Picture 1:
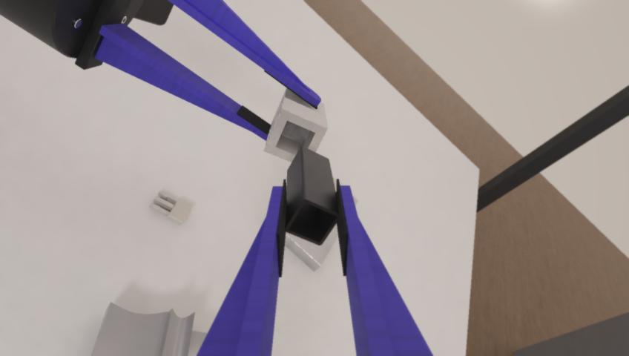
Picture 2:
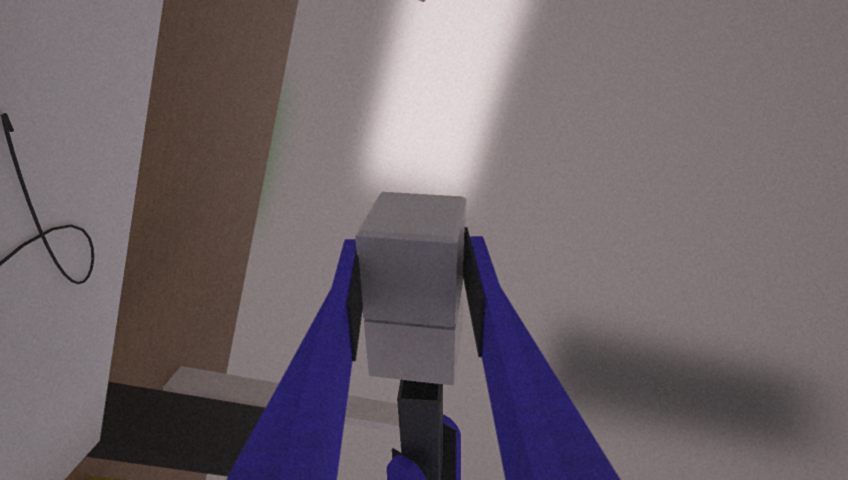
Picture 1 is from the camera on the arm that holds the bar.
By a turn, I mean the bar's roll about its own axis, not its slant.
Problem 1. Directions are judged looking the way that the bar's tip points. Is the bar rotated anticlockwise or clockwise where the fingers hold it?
Clockwise
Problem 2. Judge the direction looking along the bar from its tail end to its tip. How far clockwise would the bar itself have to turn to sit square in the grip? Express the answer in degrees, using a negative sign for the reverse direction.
-29
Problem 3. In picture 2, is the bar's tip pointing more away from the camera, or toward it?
Toward
